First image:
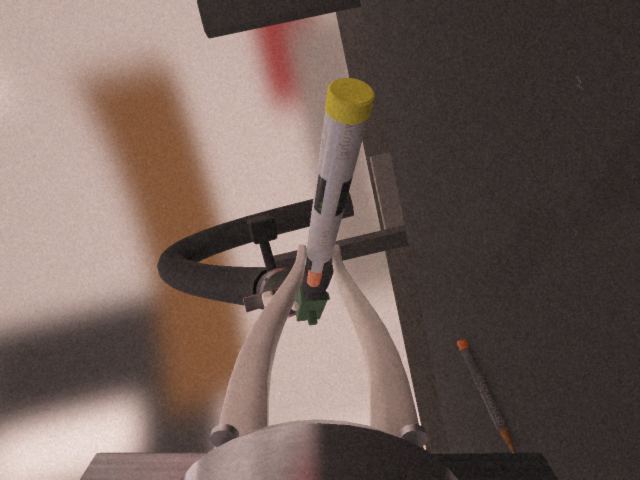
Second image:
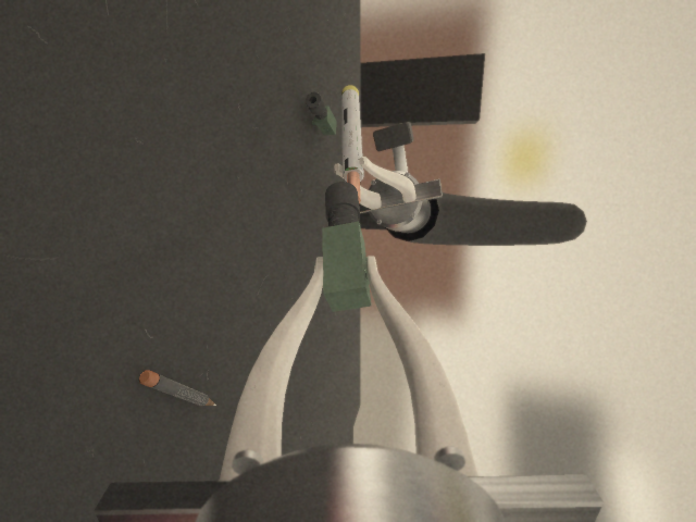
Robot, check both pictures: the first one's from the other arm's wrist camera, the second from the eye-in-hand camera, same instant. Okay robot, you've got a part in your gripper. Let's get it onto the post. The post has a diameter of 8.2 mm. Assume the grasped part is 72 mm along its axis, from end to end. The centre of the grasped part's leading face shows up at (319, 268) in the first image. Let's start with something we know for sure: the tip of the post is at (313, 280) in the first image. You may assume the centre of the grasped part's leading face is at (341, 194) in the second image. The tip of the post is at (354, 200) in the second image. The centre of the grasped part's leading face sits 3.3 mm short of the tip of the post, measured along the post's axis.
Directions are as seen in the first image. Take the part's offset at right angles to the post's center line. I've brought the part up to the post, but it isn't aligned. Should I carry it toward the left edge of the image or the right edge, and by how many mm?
The left edge, 1.9 mm

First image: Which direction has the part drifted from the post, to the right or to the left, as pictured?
It has drifted to the right.

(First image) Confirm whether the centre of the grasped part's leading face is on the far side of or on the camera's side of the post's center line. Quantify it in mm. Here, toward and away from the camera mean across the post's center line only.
Far side, 11.3 mm

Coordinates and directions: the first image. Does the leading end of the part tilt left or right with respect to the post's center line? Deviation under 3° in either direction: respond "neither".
neither

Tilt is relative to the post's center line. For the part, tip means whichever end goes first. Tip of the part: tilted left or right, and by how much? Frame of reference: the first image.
Right by 2°

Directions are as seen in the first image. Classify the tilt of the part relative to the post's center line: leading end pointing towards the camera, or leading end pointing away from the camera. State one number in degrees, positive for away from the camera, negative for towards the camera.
1

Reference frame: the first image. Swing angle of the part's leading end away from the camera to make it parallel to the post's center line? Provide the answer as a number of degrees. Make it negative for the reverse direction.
-1
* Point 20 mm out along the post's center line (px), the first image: (311, 294)
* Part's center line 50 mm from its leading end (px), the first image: (310, 299)
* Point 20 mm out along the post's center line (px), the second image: (354, 225)
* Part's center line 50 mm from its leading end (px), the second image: (345, 262)
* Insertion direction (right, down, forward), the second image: [-0.01, -0.80, 0.60]
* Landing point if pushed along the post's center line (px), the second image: (341, 190)
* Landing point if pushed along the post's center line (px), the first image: (319, 265)

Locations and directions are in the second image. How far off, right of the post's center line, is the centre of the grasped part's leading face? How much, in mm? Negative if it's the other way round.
-7.4

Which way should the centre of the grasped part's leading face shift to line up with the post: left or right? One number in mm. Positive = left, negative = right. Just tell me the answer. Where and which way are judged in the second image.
-7.4
